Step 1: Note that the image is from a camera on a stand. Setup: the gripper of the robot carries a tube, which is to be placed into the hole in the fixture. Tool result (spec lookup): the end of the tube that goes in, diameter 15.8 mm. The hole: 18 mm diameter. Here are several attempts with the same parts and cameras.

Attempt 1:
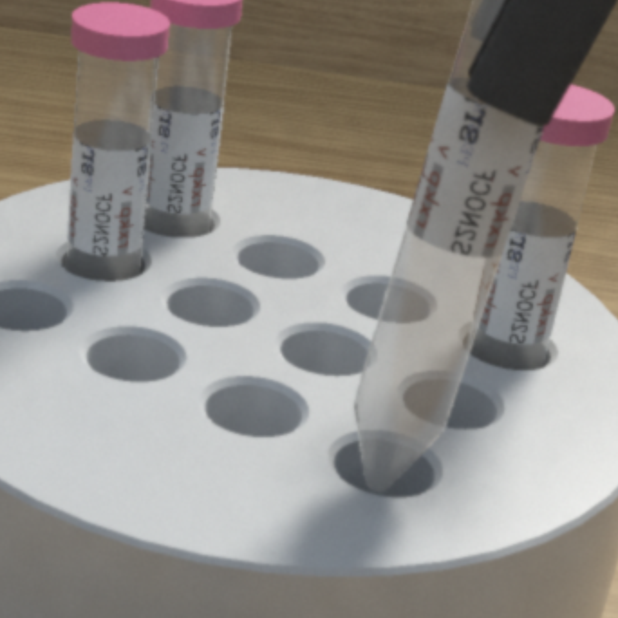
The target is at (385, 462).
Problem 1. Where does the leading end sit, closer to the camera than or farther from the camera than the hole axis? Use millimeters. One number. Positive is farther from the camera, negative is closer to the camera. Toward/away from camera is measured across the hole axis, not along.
-8

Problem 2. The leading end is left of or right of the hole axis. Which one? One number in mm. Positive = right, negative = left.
-1
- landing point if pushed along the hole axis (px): (376, 487)

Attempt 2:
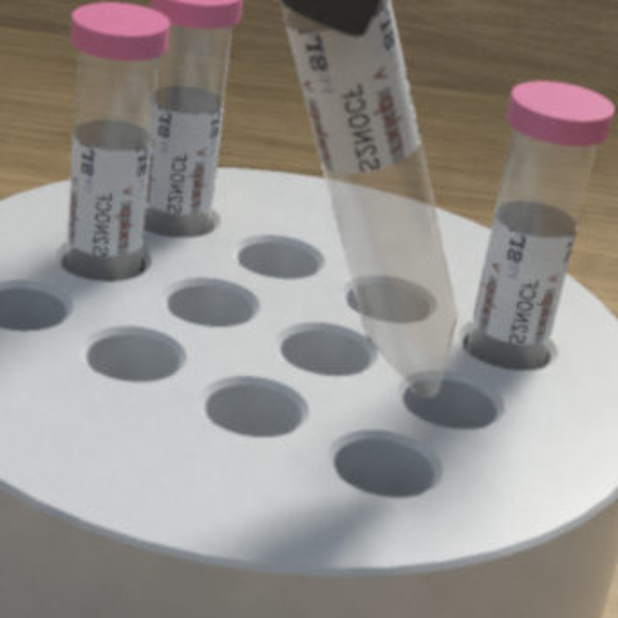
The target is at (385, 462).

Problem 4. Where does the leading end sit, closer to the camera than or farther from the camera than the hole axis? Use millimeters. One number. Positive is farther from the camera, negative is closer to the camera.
+2

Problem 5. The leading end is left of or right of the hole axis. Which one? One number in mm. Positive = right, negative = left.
+5
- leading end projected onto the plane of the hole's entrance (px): (413, 462)

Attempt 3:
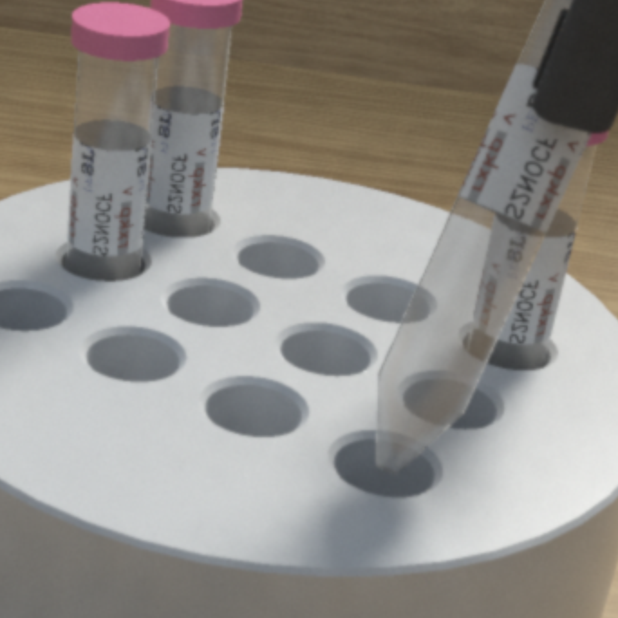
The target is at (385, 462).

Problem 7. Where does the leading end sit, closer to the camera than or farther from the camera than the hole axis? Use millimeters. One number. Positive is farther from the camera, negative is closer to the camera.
-8
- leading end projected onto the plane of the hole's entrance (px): (382, 488)

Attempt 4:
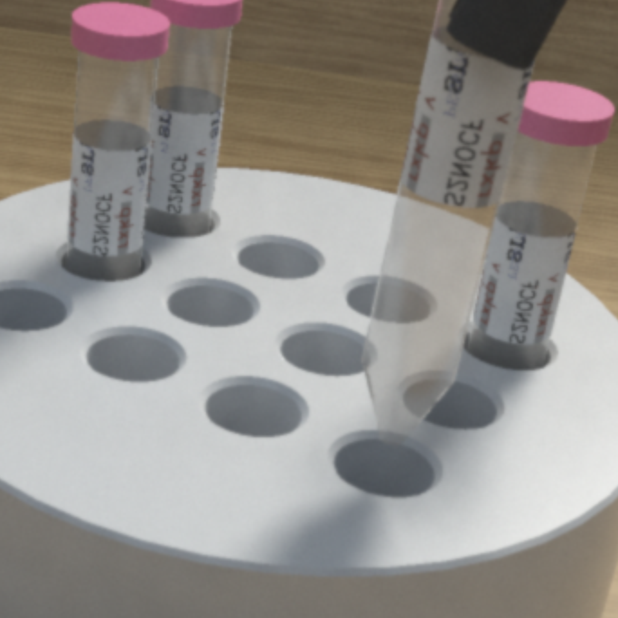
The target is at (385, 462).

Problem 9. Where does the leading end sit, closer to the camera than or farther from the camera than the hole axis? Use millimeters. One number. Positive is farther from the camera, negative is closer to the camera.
-4
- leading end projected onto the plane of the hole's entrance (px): (384, 476)

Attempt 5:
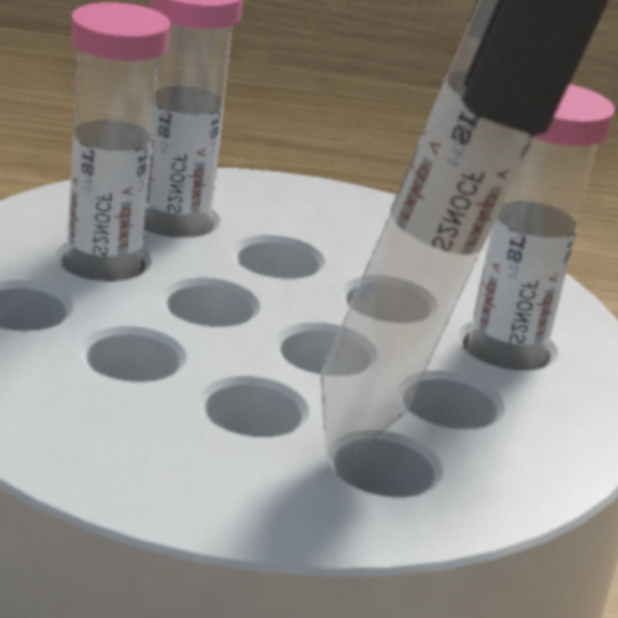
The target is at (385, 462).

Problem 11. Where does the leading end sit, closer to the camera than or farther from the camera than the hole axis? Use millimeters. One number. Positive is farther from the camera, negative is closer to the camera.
-3

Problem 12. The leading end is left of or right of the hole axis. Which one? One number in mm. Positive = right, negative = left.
-9
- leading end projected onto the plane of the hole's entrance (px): (334, 462)

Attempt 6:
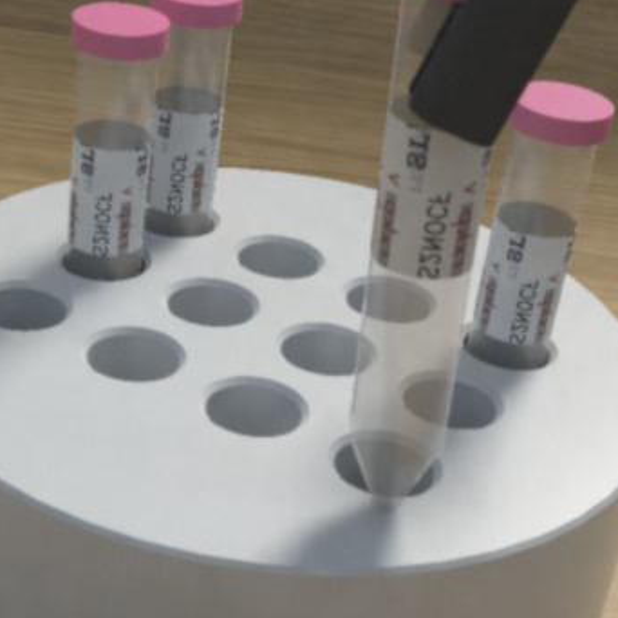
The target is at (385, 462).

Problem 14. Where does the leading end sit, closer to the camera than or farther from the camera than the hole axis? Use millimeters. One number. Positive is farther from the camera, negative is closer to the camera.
-13

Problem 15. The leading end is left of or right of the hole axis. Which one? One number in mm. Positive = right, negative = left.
+1
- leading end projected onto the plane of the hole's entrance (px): (385, 505)
